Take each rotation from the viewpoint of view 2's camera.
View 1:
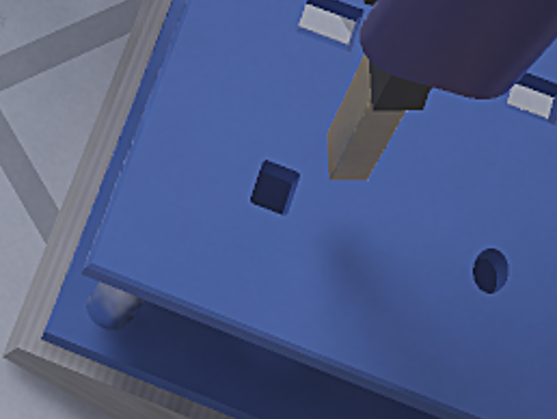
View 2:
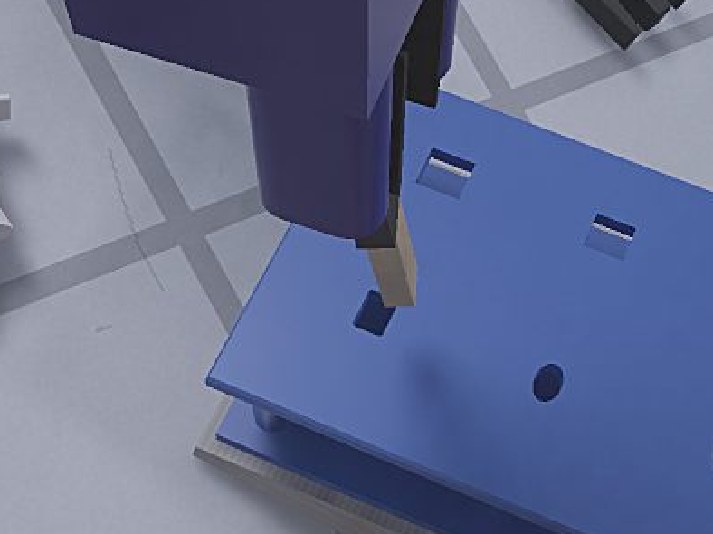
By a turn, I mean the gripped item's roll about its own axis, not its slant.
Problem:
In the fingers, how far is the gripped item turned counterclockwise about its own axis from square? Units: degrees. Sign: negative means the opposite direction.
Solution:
15
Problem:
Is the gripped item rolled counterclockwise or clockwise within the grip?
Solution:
Counterclockwise
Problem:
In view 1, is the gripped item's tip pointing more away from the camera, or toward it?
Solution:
Away
